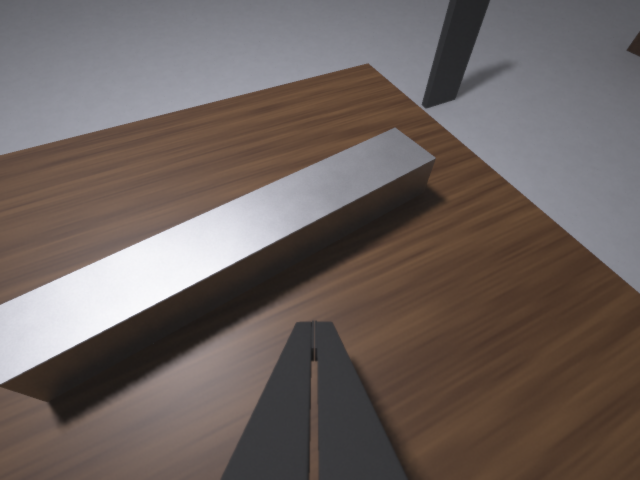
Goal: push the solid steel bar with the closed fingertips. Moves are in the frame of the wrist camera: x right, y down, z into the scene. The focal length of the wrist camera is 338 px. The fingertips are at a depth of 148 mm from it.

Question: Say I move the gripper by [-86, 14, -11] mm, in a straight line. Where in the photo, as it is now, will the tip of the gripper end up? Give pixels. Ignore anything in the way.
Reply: [101, 368]

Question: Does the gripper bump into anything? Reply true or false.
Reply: false
